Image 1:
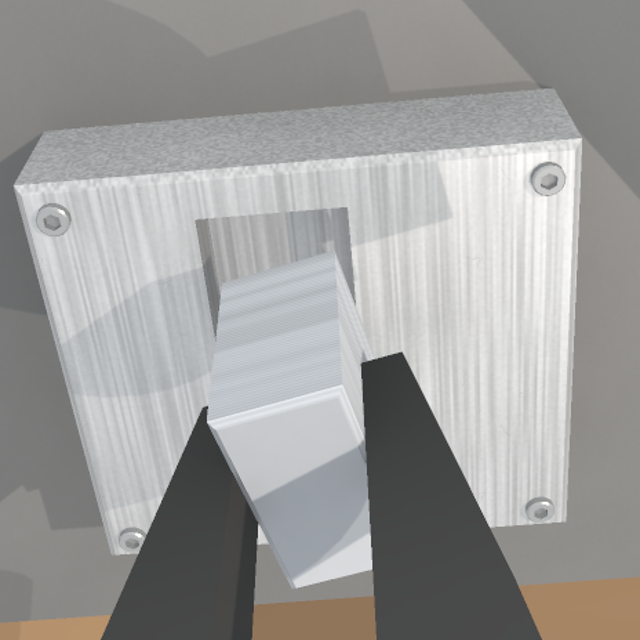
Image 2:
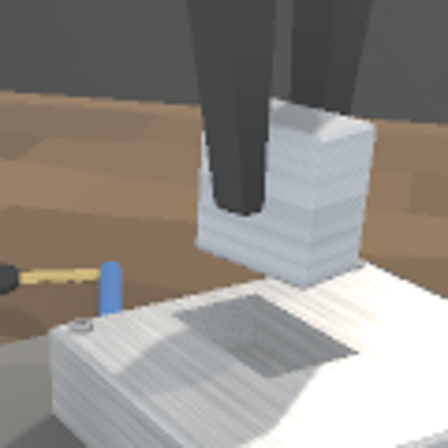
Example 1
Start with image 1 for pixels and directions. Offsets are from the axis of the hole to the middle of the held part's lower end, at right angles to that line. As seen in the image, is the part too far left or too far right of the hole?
Too far right
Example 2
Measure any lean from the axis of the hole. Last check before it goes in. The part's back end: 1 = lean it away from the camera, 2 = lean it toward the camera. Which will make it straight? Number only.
2
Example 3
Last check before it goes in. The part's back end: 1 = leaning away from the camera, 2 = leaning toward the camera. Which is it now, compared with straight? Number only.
1
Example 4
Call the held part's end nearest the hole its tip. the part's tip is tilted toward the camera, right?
yes
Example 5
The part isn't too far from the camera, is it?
No, it isn't.
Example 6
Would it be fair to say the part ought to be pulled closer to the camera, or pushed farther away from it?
pushed
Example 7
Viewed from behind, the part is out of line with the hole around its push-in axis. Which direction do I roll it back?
Clockwise
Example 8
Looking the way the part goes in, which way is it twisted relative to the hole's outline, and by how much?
Counterclockwise, 13°
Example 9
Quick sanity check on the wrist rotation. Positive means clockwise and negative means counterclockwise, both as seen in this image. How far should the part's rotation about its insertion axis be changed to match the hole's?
13°
